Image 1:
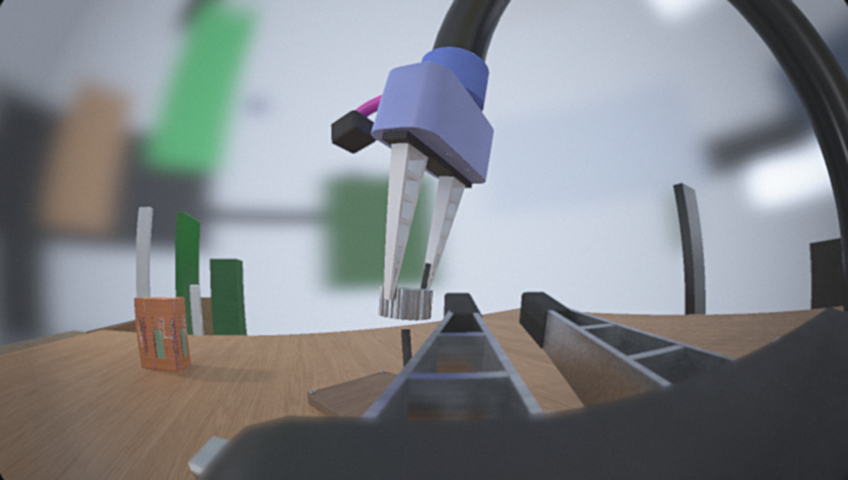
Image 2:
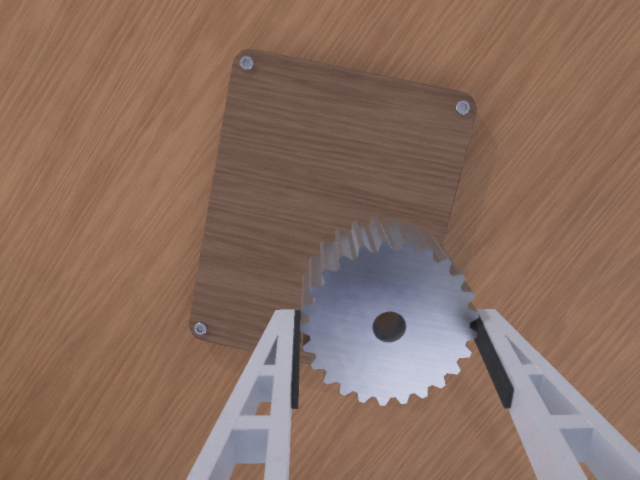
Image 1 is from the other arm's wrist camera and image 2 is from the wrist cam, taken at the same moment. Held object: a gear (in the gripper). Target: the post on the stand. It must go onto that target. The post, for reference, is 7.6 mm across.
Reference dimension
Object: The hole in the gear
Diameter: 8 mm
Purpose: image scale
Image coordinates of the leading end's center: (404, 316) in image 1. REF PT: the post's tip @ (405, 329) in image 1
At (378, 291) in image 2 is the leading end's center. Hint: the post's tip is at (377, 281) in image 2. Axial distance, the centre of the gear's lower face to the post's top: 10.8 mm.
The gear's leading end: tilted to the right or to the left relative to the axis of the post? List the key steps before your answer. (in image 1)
Leading end at (404, 316)
20 mm back along its center line: (406, 291)
If it were straight, that would be at (403, 291)
The difference has a component of 3.3 px to the right
At about 1.27 px/mm, that's 3.3 / 1.27 = 2.6 mm
Its rear end leans asin(2.6 / 20) = 7° that way, so its leading end points to the left
So: Left

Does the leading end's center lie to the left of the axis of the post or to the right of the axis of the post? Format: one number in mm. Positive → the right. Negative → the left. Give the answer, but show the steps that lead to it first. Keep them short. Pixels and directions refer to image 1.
Leading end at (404, 316), post at (405, 329)
Gap along the axis ≈ 10.8 mm
Pushed straight on, it lands at (405, 329)
Its miss has a component of 0.1 px to the left
Scale that way ≈ 1.26 px/mm
Offset = 0.1 / 1.26 = 0.1 mm
So: -0.1
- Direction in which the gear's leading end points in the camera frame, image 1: [-0.07, 0.99, -0.12]
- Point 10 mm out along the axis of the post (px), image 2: (378, 290)
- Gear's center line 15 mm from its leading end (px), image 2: (385, 314)
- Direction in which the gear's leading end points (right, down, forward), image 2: [0.00, -0.29, 0.96]
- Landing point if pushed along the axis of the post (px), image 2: (377, 281)

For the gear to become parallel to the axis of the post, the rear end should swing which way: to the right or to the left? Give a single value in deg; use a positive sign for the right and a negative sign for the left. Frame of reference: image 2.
-4

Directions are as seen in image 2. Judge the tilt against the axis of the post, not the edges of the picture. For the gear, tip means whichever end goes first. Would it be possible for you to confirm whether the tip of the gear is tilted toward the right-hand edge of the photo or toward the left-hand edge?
It is tilted toward the left-hand edge.
